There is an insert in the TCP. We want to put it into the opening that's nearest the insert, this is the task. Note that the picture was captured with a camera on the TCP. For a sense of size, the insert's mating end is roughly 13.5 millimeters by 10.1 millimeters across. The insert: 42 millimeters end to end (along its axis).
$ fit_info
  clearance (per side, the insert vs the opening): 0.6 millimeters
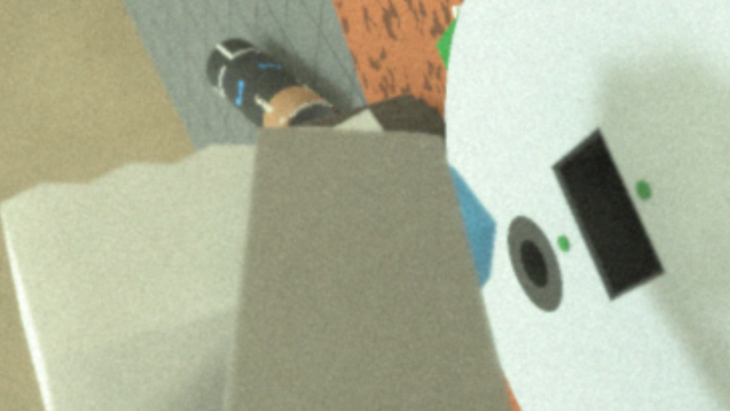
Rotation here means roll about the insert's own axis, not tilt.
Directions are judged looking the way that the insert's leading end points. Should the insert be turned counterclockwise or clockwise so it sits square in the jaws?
Clockwise
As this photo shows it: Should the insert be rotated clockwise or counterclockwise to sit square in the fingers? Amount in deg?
Clockwise, 13°
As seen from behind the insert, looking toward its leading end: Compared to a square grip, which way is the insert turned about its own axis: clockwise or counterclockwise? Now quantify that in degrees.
Counterclockwise, 13°
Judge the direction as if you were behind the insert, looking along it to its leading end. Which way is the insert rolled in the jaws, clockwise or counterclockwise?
Counterclockwise
